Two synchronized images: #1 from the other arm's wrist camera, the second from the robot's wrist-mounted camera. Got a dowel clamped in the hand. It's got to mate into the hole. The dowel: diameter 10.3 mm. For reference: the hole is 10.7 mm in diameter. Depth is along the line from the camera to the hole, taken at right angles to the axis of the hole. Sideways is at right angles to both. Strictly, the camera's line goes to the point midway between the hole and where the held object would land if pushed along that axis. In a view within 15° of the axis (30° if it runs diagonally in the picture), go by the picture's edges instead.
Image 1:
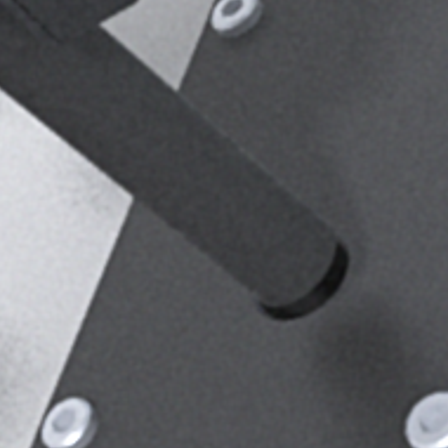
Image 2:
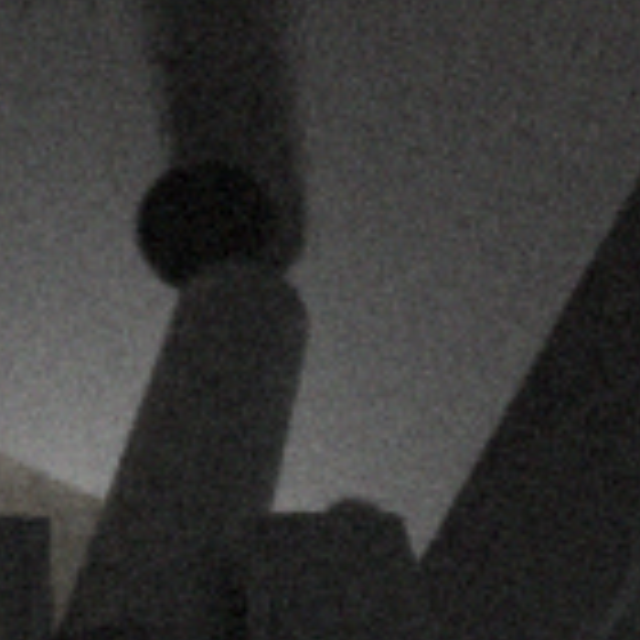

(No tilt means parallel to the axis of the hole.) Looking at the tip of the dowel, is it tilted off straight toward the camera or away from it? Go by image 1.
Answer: Toward

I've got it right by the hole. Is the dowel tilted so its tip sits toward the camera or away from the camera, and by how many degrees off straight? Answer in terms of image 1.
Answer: Tip toward the camera, 4°

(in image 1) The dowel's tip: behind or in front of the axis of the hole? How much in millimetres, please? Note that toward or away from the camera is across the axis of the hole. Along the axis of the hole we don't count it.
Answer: In front, 5.6 mm

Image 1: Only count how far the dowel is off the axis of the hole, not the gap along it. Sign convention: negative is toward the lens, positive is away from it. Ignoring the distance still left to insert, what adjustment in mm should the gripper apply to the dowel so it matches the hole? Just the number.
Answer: 5.6

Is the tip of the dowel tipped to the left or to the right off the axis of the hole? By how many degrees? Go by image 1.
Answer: Right, 8°

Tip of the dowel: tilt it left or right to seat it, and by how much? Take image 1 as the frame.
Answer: Left by 8°
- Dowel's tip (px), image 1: [294, 262]
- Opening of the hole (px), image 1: [300, 276]
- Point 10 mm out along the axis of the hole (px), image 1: [252, 219]
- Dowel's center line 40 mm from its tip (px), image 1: [17, 29]
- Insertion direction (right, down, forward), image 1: [0.57, 0.55, 0.61]
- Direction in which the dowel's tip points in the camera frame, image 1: [0.69, 0.50, 0.53]
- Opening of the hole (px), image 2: [207, 228]
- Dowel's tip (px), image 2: [241, 323]
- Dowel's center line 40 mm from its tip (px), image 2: [168, 581]
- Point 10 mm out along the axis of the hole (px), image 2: [210, 276]
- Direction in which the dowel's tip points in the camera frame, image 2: [0.18, -0.20, 0.96]
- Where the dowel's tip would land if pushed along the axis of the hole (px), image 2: [238, 288]
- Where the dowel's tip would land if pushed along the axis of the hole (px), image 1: [327, 301]
